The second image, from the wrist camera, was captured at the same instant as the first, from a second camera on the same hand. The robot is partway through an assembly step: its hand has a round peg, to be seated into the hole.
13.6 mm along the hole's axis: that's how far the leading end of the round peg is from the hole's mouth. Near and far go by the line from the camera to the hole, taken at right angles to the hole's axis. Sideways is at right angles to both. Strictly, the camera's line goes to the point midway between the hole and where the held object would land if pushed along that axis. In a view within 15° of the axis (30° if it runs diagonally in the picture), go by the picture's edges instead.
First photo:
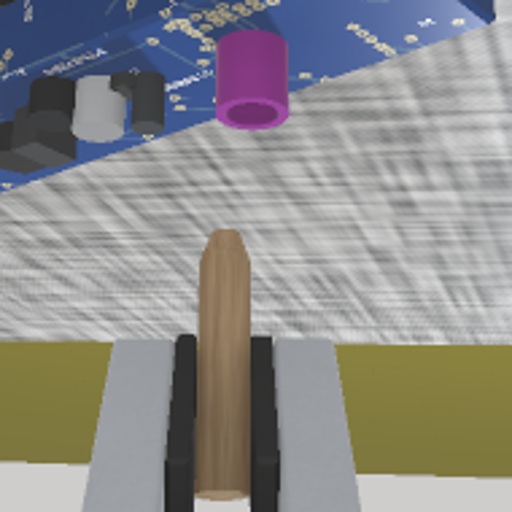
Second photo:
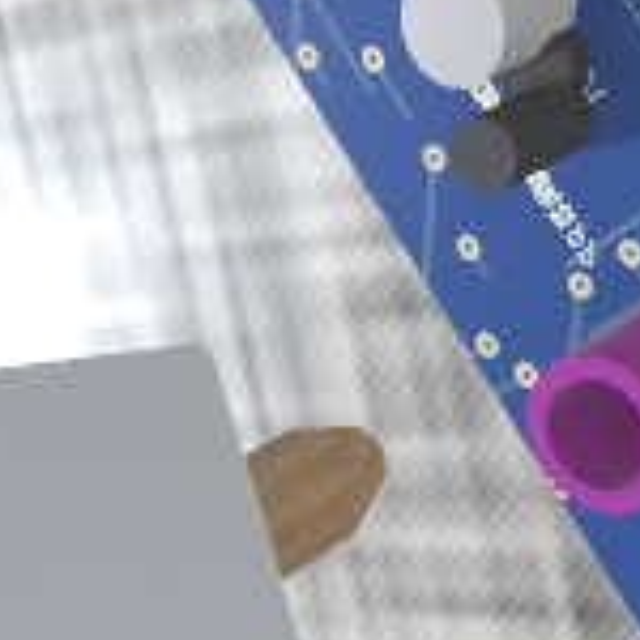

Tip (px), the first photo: (225, 233)
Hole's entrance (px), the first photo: (252, 114)
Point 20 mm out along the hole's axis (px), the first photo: (251, 269)
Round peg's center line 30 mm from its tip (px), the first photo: (222, 487)
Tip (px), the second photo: (359, 457)
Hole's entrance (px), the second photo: (598, 435)
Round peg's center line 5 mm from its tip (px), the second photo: (297, 496)
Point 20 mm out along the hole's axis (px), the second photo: (365, 592)
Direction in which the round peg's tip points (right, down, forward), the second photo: [0.71, -0.44, 0.55]
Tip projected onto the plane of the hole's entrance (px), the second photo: (515, 361)
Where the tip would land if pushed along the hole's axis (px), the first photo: (226, 132)

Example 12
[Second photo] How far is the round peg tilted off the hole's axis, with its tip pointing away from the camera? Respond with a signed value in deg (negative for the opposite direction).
0

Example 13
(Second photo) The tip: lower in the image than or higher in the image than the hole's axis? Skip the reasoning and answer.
Higher

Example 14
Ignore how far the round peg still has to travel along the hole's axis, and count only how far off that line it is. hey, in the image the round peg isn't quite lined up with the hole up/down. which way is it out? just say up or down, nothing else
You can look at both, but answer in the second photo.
up

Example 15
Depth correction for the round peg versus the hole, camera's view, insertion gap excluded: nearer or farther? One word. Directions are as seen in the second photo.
nearer
